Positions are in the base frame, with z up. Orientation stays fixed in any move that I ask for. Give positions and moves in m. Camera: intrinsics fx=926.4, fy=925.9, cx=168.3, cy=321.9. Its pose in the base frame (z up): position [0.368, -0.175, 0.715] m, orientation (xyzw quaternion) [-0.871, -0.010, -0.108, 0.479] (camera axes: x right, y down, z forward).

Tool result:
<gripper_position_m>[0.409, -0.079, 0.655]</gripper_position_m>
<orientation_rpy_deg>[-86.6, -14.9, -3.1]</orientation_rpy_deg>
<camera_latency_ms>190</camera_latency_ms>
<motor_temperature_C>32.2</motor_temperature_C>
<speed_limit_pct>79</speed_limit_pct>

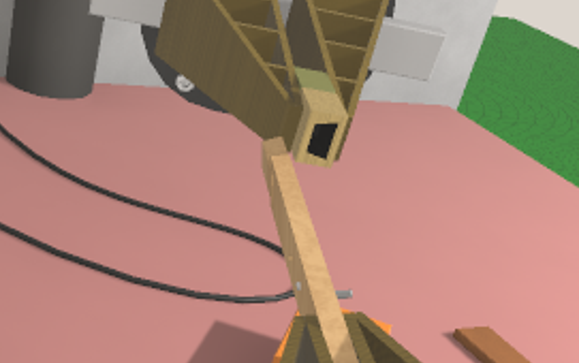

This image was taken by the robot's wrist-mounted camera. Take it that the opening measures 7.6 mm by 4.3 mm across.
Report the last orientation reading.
[-86.6, -14.9, -3.1]
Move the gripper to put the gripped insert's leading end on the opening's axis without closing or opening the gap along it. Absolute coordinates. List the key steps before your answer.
Now at [0.409, -0.079, 0.655]
Move by [0.011, 0.000, 0.000]
x: 0.409 + 0.011 = 0.420
y: -0.079 + 0.000 = -0.079
z: 0.655 + 0.000 = 0.655
Answer: [0.420, -0.079, 0.655]
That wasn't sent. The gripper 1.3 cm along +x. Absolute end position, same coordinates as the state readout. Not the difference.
[0.422, -0.079, 0.655]
